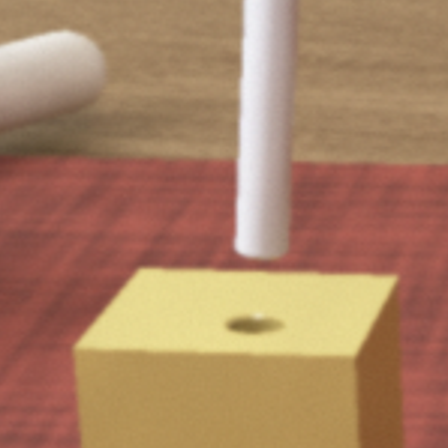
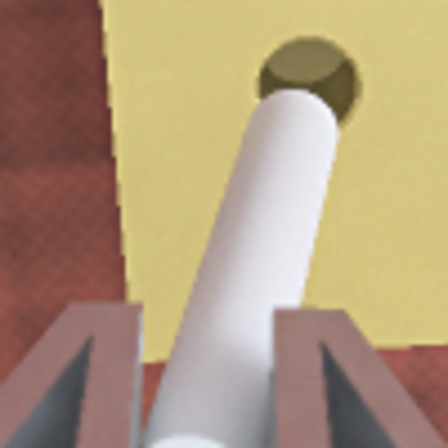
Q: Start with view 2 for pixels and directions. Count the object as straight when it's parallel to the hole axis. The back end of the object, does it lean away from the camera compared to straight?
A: No
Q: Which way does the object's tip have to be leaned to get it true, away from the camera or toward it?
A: Toward
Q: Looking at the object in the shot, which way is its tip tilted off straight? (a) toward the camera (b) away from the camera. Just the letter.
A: b
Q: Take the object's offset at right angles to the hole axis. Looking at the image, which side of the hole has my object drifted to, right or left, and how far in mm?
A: Left, 1.1 mm
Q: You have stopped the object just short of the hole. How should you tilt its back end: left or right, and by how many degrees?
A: Right, 6°
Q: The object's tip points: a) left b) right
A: b
